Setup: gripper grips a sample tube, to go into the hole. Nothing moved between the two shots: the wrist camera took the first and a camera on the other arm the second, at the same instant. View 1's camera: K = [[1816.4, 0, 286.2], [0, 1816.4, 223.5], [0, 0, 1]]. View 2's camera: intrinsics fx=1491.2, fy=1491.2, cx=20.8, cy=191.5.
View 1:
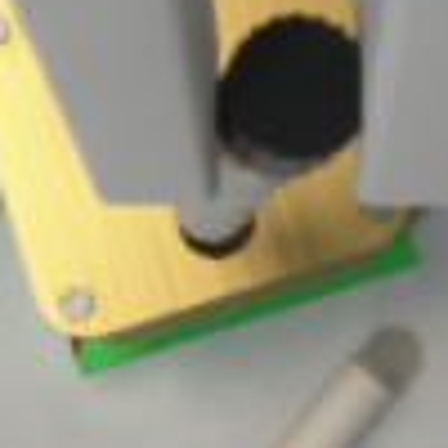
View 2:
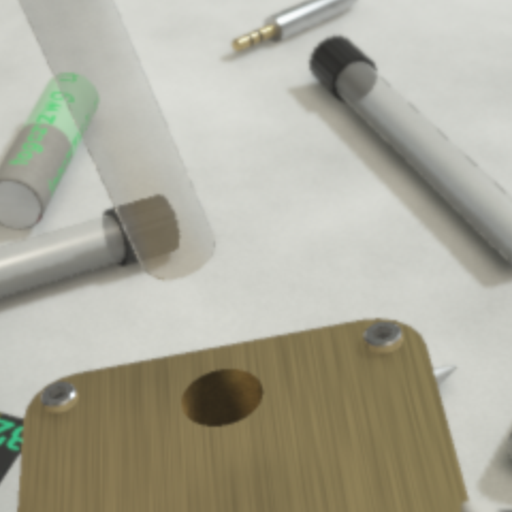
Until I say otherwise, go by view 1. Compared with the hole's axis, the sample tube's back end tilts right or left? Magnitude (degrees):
right, 7 degrees
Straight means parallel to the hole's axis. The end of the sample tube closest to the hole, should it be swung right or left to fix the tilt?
It should be swung right.
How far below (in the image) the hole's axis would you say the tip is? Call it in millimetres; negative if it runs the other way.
0.0
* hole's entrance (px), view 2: (221, 397)
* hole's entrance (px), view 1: (216, 220)
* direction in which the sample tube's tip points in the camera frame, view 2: [0.39, 0.79, 0.47]
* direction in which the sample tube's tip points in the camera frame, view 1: [-0.13, 0.10, 0.99]
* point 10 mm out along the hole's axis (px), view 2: (206, 343)
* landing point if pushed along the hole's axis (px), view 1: (217, 220)
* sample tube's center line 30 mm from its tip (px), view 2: (96, 68)
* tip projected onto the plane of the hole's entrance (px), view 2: (220, 397)
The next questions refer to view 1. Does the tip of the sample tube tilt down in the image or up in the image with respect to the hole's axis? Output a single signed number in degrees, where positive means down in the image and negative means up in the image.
1
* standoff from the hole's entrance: 25.2 mm
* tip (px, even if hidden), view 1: (210, 203)
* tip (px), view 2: (180, 257)
